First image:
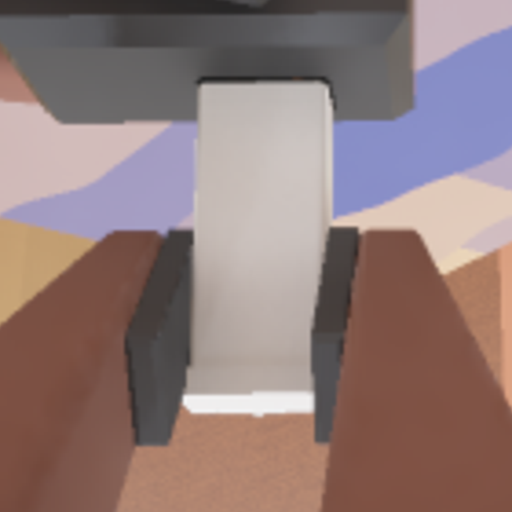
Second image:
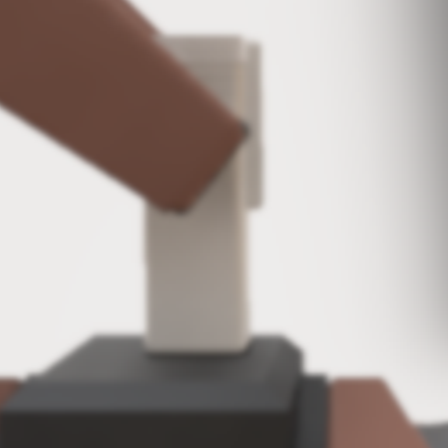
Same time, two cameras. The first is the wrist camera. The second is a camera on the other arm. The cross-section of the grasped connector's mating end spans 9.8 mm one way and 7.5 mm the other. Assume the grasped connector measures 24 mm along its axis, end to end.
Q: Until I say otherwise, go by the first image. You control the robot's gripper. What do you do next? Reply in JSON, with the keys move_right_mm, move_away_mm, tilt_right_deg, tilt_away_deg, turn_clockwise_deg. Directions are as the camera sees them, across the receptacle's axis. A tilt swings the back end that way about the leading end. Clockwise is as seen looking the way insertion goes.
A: {"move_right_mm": 0.0, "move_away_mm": 0.0, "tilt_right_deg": 0, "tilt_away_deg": 0, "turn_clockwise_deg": 0}

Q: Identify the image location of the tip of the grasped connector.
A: (267, 97)

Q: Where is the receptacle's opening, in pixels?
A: (267, 95)

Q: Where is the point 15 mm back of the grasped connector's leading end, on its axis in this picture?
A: (263, 285)

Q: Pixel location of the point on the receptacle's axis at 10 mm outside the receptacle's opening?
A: (264, 219)

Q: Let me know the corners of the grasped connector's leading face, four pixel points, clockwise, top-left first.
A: (196, 80), (326, 79), (334, 113), (211, 114)

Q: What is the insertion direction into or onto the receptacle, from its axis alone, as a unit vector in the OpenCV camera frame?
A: [-0.01, -0.96, 0.26]

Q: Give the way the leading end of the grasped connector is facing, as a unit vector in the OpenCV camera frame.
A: [-0.01, -0.96, 0.26]

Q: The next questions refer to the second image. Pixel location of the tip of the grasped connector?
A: (200, 346)

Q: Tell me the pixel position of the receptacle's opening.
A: (200, 347)

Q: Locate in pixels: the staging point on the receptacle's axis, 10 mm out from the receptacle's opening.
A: (198, 222)

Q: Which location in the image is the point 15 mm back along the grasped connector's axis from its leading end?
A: (197, 156)

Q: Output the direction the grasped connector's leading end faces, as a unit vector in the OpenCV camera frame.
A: [0.00, 0.99, 0.16]

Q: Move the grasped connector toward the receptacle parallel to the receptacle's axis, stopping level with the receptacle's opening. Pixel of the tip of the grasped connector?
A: (200, 347)

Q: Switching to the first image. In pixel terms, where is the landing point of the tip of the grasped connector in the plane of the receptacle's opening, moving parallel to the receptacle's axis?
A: (267, 95)
